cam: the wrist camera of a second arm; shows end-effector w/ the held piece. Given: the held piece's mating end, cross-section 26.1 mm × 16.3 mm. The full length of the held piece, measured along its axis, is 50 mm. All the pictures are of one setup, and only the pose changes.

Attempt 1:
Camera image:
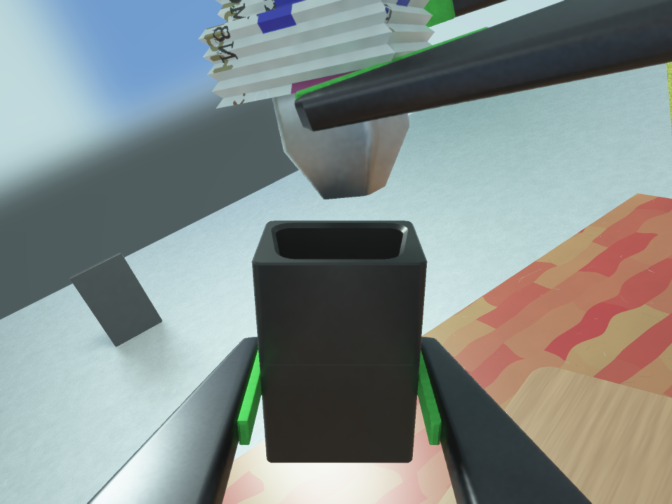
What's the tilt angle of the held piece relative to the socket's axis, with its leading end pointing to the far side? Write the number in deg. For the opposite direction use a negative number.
-5

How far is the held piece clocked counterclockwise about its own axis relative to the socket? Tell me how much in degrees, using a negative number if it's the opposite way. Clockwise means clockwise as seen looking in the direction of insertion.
-23
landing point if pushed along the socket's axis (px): (351, 230)

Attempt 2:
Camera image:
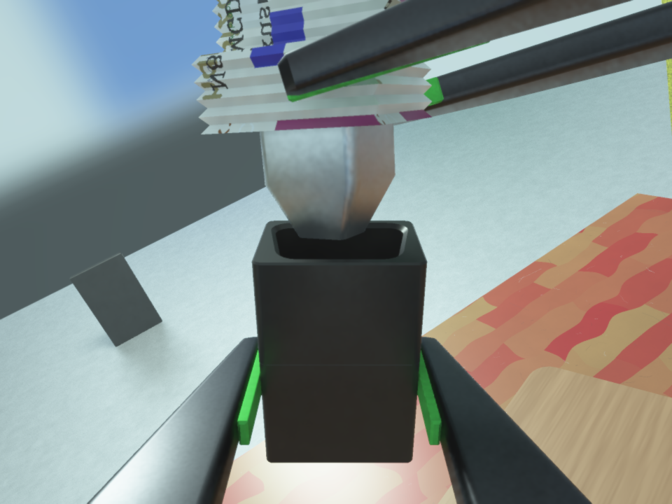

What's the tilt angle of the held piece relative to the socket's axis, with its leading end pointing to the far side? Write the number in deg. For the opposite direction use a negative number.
-8

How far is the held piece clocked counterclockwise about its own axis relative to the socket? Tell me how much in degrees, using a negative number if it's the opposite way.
-26
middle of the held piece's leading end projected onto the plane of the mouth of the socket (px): (329, 239)

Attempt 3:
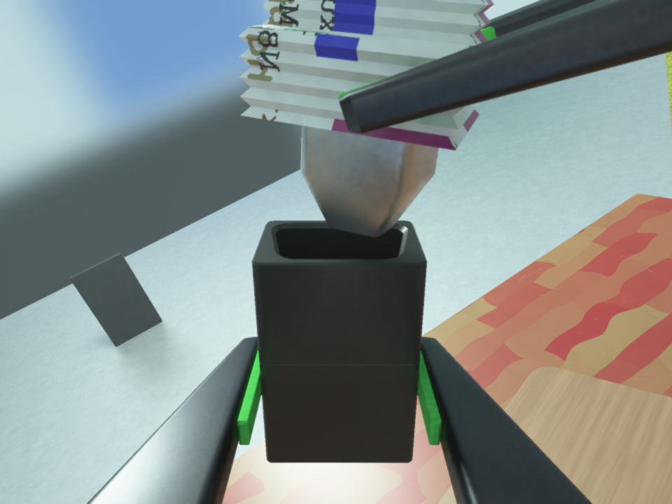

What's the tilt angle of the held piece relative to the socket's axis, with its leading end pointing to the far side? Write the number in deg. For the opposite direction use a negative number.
4

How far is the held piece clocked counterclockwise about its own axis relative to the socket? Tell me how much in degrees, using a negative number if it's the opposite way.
-21
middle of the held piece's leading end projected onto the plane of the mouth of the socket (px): (358, 243)

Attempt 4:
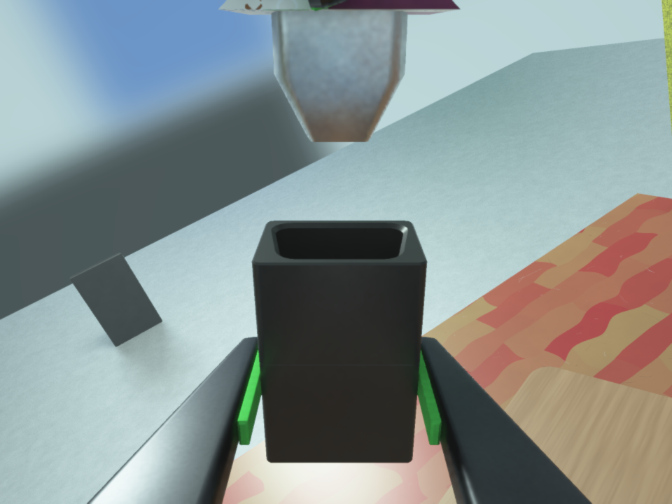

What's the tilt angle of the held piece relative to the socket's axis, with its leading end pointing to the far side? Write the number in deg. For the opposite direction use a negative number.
0

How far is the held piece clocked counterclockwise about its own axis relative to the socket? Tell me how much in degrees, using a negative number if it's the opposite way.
0
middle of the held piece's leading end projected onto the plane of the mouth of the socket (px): (339, 239)
